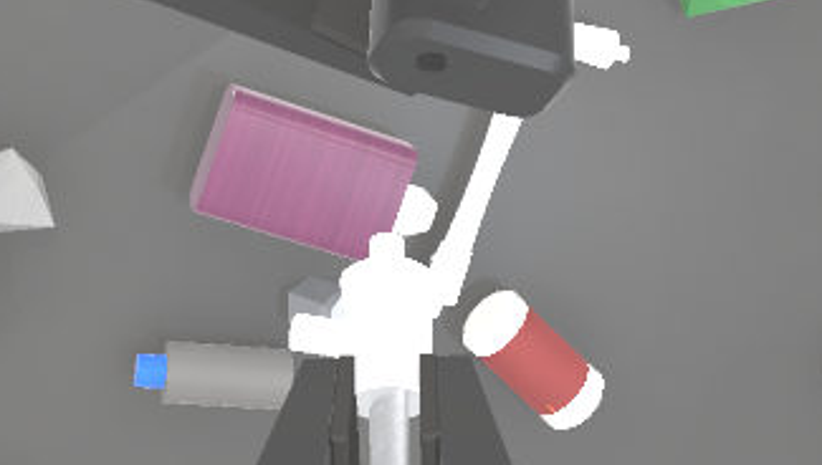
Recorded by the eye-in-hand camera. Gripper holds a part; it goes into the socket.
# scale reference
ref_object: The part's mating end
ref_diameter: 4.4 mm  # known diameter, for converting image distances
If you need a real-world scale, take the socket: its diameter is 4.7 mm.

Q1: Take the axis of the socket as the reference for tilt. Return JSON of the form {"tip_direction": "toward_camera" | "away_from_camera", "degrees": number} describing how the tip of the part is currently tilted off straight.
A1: {"tip_direction": "away_from_camera", "degrees": 2.3}
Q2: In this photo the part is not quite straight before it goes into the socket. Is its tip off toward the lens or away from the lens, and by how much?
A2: Away from the lens, 2.3°
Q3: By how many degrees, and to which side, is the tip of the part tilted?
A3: 3.0° to the left
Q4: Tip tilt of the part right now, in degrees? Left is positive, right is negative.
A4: +3.0°
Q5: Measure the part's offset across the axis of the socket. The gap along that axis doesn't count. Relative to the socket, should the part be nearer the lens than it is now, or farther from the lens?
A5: Farther
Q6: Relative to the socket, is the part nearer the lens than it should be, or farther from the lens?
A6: Nearer
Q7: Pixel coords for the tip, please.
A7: (386, 241)
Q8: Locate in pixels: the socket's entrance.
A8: (431, 62)
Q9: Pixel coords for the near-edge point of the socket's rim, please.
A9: (431, 52)
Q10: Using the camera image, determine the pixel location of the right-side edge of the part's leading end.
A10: (404, 241)
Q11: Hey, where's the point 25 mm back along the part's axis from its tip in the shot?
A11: (388, 429)
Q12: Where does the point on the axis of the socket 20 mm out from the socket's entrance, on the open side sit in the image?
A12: (427, 186)
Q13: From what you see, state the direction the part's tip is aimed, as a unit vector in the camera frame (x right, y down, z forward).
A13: [-0.01, -0.80, 0.60]
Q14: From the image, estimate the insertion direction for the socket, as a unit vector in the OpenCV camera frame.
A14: [0.04, -0.82, 0.57]
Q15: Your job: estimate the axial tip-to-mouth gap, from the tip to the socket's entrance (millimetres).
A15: 28.8 mm
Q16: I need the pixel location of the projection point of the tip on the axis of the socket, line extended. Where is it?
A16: (425, 246)
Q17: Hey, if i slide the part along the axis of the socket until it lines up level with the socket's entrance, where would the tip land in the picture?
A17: (395, 56)
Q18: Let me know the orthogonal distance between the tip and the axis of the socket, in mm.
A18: 5.1 mm
